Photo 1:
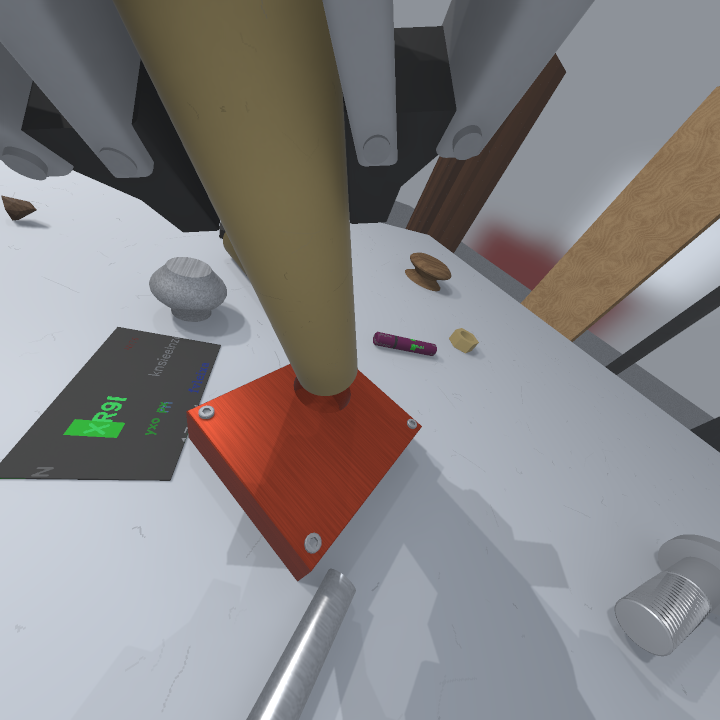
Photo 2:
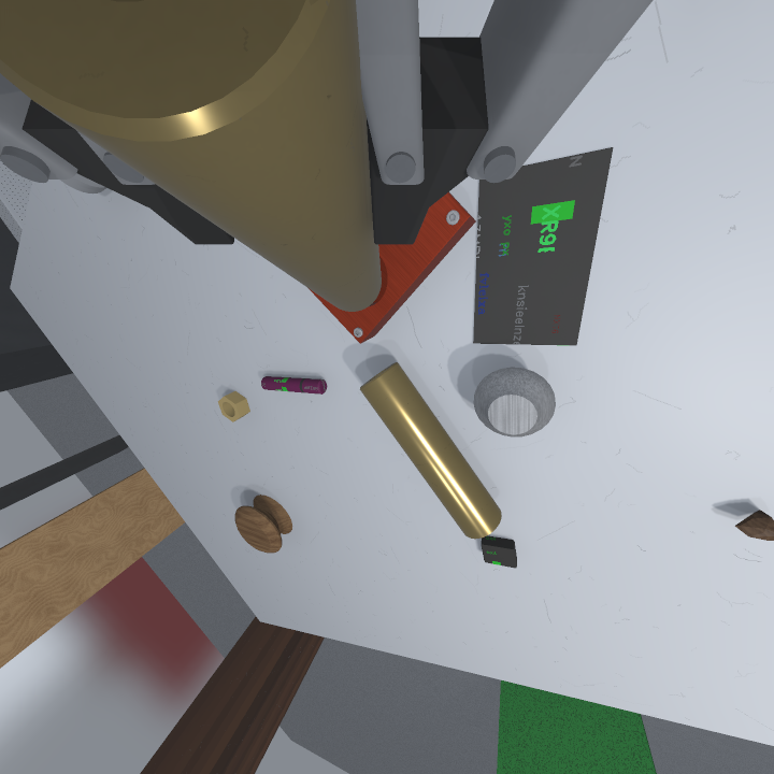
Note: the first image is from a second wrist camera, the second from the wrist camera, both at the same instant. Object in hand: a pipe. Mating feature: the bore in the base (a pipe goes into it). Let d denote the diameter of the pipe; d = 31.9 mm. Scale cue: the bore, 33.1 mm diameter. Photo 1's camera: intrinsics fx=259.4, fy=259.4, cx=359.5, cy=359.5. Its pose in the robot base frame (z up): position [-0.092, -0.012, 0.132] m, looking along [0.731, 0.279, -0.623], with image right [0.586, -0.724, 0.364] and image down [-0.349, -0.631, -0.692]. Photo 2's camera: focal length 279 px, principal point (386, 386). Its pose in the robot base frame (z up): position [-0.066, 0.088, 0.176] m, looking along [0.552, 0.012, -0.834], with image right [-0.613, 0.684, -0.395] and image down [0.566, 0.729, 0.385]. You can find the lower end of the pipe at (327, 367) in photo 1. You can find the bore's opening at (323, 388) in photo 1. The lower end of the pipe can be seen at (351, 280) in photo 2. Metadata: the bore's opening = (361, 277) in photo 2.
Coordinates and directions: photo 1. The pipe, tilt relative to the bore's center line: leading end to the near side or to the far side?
far side
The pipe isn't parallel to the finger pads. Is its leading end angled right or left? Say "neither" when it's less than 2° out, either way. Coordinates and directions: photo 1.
neither
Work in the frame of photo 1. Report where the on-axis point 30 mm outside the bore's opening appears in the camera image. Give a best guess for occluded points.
(340, 350)
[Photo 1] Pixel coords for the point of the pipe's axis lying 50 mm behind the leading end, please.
(309, 299)
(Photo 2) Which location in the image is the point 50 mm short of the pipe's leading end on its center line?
(333, 250)
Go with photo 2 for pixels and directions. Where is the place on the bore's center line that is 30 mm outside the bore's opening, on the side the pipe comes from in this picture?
(332, 281)
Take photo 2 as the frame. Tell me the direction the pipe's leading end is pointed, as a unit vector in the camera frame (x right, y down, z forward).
[0.00, -0.16, 0.99]
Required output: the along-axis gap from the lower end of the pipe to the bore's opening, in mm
15.8 mm
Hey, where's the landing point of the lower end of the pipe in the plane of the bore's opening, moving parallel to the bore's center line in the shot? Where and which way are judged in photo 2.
(365, 278)
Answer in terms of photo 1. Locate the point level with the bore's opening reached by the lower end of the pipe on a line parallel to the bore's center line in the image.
(319, 386)
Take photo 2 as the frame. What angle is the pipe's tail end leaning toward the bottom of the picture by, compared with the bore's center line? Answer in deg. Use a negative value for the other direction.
-13
